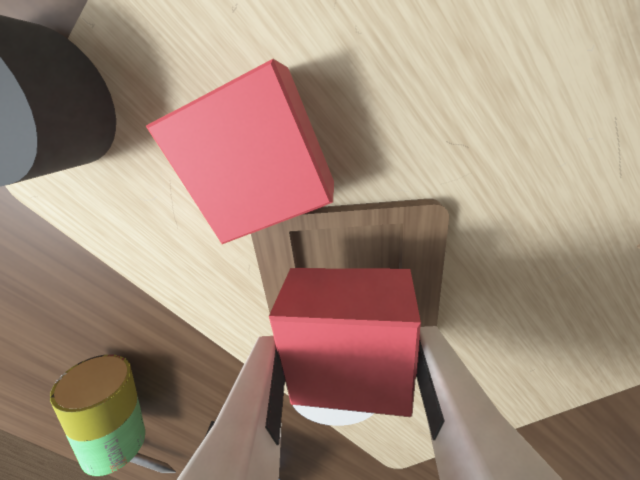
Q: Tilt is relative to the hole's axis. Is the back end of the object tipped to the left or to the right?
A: left
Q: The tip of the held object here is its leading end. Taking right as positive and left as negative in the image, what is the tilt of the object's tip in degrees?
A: 6°
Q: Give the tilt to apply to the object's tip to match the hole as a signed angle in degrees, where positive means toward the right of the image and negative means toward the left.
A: -6°
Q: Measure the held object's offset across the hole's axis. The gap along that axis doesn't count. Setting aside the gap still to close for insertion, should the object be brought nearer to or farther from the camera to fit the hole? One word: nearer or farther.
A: nearer
